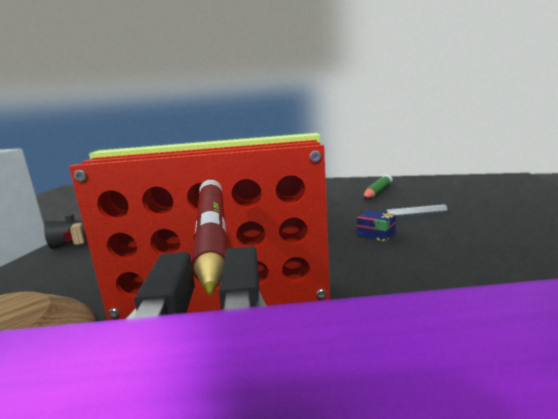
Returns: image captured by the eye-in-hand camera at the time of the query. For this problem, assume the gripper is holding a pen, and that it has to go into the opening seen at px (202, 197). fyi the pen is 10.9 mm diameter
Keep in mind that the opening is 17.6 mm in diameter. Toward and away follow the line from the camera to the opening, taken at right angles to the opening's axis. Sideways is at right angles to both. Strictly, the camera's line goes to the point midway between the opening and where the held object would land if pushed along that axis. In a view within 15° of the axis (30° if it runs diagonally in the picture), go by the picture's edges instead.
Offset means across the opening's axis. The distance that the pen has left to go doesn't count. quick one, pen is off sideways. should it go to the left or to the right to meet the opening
to the left
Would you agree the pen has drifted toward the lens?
Yes
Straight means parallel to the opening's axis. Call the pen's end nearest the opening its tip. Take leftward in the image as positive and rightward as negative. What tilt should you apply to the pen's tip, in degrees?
-8°
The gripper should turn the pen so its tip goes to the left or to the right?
So the tip goes to the right.
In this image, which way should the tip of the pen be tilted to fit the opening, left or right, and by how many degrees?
Right, 8 degrees
